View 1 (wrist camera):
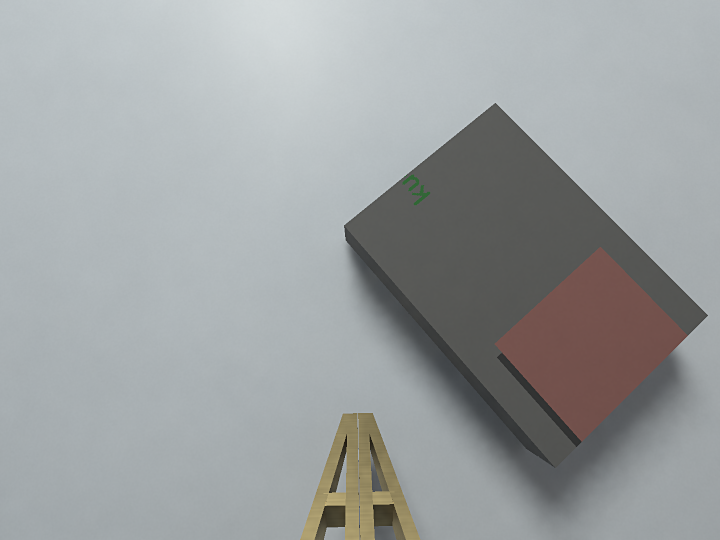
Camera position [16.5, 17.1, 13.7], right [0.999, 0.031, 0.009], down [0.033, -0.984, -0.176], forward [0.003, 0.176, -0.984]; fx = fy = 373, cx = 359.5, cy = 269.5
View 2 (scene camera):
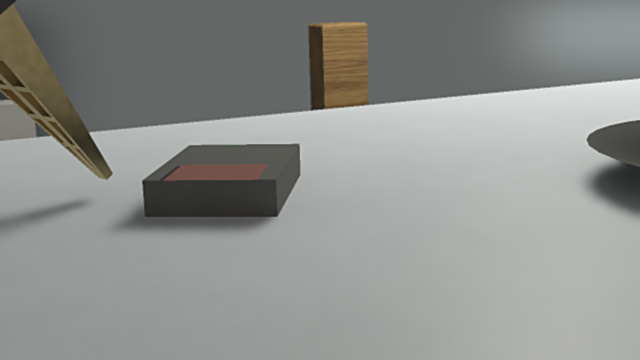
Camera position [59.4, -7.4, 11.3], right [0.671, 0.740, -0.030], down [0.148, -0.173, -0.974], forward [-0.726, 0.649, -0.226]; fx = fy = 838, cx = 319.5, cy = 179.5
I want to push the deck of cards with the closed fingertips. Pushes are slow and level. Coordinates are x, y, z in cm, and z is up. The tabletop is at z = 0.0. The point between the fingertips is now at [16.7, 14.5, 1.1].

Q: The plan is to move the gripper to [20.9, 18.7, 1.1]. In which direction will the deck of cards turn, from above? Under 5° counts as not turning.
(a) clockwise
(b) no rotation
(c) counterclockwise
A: b

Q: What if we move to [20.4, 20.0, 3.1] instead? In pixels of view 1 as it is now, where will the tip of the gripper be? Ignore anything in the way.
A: [492, 241]

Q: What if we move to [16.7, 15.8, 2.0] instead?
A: [359, 381]
